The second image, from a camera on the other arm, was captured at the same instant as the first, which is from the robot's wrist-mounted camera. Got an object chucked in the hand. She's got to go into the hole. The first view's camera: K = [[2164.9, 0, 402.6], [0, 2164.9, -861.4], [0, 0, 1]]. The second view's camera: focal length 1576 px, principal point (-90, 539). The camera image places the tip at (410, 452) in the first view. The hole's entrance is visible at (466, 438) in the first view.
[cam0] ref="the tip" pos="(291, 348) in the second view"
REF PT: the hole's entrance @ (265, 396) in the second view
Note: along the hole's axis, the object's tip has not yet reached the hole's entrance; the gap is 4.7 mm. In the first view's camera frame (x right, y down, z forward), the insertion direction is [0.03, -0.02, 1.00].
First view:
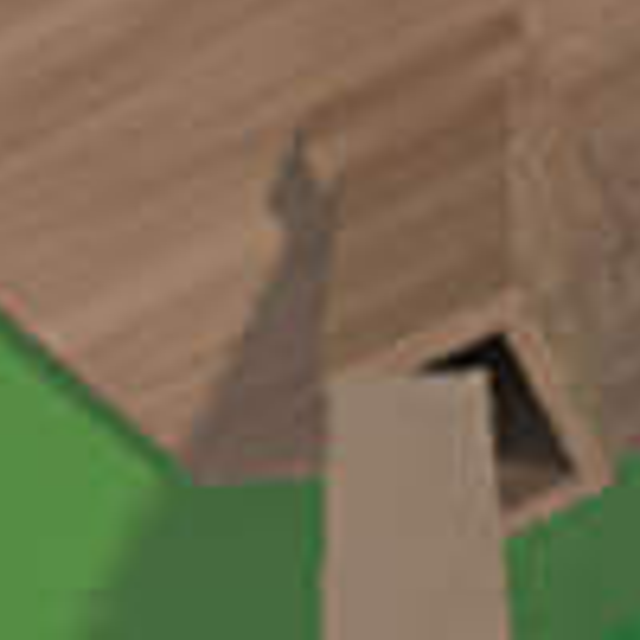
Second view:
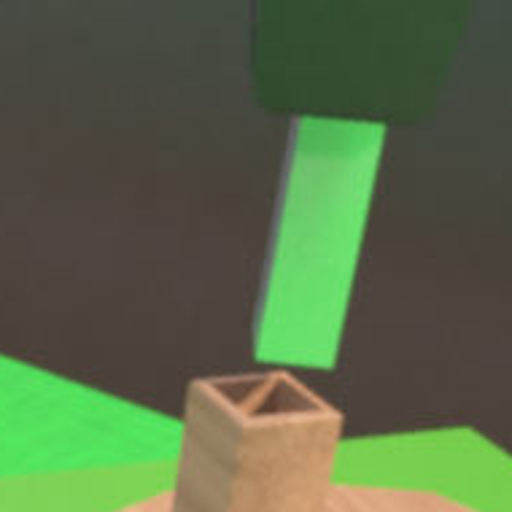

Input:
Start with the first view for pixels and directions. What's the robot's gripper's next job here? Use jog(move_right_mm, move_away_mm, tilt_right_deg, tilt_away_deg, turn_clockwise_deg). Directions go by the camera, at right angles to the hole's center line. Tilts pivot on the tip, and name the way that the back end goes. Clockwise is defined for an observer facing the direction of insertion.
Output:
jog(2.9, 2.1, -3, 1, -26)
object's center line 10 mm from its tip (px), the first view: (414, 582)
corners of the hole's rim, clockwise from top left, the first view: (352, 401), (502, 326), (581, 476), (431, 551)
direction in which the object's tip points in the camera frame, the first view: [-0.01, 0.00, 1.00]
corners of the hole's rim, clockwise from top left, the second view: (208, 383), (281, 376), (323, 409), (248, 417)
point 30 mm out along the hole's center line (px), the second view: (312, 116)
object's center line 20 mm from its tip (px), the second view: (328, 167)
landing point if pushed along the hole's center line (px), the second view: (284, 388)
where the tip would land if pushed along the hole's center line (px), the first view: (413, 397)

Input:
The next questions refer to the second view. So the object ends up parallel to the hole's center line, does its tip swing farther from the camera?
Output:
no

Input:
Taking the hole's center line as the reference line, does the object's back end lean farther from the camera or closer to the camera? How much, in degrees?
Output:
closer, 3°

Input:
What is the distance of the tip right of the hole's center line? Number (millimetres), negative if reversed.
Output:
2

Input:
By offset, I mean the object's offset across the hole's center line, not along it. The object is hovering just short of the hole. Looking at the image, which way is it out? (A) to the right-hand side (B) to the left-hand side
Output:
A
